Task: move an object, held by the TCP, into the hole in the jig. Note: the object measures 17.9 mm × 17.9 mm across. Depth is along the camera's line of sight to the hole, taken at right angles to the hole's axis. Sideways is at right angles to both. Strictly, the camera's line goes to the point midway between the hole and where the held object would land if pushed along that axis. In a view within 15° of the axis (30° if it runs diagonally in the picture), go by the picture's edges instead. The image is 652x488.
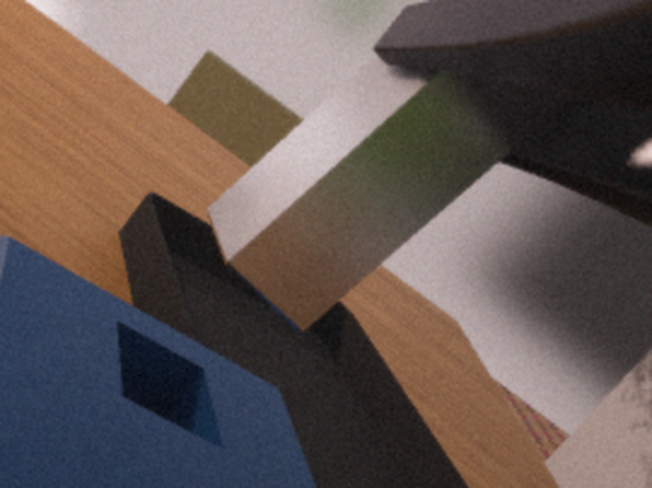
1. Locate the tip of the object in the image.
[249, 269]

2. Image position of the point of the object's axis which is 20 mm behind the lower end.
[340, 188]

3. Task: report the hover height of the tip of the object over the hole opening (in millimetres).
24.8 mm

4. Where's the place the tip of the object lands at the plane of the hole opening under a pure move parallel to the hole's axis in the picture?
[161, 380]

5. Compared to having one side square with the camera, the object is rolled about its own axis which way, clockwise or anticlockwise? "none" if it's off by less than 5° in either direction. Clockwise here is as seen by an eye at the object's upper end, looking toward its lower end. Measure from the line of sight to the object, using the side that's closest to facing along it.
Anticlockwise

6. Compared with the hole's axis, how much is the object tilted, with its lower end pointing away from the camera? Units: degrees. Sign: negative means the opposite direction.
-5

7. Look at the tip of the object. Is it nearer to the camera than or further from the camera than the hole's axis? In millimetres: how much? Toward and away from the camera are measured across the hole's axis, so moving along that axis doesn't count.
Nearer, 1.1 mm

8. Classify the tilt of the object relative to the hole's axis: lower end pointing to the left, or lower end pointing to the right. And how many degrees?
Left, 9°

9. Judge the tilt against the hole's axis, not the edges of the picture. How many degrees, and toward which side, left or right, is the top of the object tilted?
9 degrees, right
